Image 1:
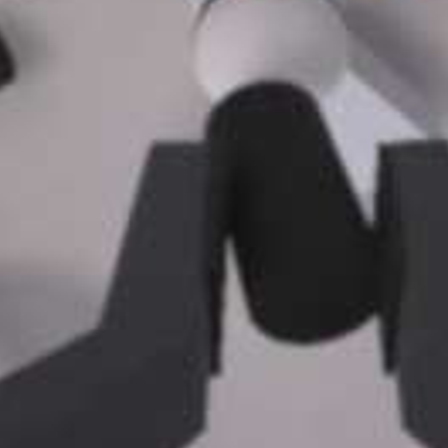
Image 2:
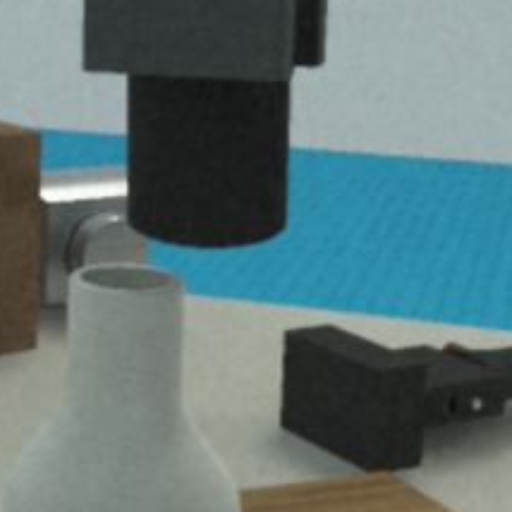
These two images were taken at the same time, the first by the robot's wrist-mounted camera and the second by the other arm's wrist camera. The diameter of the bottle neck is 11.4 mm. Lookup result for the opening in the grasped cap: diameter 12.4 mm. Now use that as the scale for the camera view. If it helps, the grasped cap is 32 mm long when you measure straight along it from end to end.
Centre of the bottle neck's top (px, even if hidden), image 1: (283, 144)
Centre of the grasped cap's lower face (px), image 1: (263, 128)
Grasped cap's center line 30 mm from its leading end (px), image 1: (315, 284)
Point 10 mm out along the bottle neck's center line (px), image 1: (288, 189)
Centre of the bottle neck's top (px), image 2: (127, 277)
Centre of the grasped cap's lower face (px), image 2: (205, 221)
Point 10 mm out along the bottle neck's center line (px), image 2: (129, 179)
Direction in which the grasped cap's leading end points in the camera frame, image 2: [0.03, 0.97, 0.26]
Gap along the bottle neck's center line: 5.7 mm
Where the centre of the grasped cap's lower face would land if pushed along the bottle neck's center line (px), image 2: (203, 277)
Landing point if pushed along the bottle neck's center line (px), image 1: (261, 103)
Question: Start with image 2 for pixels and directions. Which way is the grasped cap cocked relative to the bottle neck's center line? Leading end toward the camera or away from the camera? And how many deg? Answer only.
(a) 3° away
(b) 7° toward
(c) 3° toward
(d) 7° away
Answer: d
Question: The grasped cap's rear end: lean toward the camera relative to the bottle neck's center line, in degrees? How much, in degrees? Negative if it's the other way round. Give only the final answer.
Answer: 7
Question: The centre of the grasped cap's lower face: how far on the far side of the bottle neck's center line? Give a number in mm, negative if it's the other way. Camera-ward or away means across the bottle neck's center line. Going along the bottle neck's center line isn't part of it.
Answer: 1.5
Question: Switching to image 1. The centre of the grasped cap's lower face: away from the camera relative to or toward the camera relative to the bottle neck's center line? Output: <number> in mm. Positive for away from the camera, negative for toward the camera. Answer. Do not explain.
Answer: -7.3
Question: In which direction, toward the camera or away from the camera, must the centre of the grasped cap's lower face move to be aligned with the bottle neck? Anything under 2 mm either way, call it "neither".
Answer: Away
